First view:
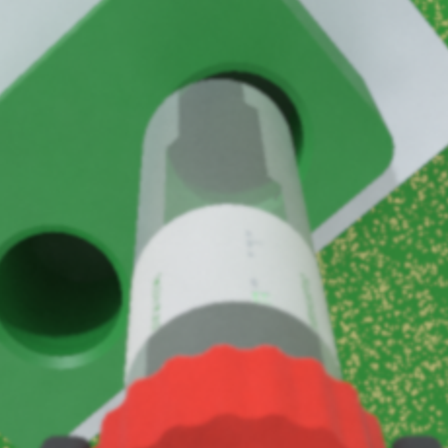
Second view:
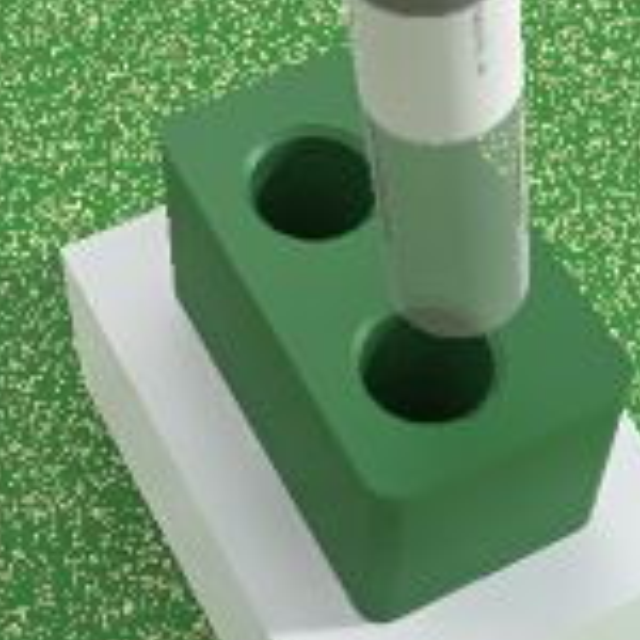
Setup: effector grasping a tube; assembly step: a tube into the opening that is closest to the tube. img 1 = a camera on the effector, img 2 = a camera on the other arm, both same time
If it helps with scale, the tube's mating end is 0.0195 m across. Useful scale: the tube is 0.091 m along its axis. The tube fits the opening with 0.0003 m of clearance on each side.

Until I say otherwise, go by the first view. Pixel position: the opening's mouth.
[235, 142]

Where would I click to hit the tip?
[217, 150]

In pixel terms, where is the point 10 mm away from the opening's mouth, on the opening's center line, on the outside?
[234, 157]

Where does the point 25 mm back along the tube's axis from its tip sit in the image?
[222, 221]

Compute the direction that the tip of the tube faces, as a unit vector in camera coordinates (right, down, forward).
[-0.04, -0.50, 0.87]

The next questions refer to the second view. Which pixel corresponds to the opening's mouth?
[427, 359]

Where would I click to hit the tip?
[458, 281]

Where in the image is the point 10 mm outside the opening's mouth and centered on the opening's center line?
[431, 324]

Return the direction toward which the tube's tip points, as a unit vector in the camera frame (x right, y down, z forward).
[0.10, 0.53, 0.84]

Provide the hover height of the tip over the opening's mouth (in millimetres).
18.9

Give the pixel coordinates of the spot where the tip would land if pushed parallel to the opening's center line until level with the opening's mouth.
[449, 351]

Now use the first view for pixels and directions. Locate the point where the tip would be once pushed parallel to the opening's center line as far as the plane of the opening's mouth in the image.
[219, 122]

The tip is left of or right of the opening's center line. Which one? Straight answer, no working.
left

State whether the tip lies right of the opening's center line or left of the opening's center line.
left

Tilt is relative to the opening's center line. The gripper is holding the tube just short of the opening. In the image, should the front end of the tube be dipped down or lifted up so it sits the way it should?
down

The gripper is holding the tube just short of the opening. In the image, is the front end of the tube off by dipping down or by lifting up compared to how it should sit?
up

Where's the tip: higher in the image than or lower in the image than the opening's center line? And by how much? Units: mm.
2.8 mm higher

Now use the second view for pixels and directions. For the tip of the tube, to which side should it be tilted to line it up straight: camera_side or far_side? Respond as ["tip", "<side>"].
["tip", "camera_side"]

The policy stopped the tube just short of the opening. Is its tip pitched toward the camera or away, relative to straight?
Its tip is pitched away from the camera.
